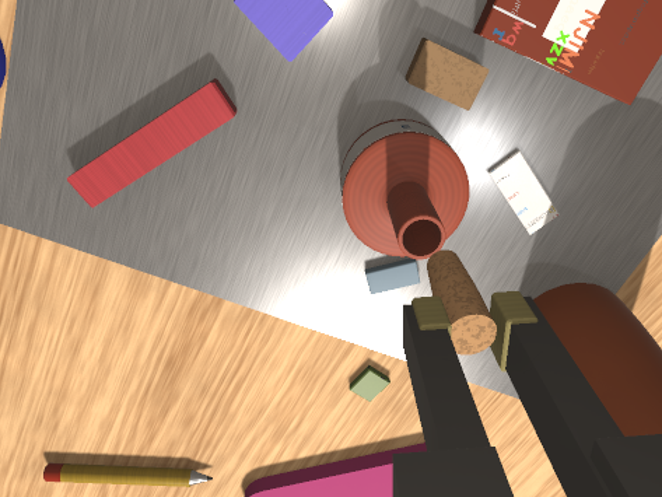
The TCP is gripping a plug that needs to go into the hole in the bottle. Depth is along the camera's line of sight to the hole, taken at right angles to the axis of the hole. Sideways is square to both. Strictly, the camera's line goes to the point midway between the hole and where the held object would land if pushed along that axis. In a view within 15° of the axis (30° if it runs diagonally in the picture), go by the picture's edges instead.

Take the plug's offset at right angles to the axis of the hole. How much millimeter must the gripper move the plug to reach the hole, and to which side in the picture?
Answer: 3.5 mm to the left
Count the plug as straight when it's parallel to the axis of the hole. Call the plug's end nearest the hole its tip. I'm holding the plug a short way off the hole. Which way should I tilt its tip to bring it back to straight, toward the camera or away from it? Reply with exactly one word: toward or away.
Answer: away
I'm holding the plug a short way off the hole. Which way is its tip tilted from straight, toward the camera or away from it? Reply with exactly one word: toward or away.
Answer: toward
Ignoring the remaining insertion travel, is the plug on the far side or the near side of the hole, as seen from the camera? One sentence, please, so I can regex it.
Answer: It is on the far side.
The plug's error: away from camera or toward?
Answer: Away from the camera.
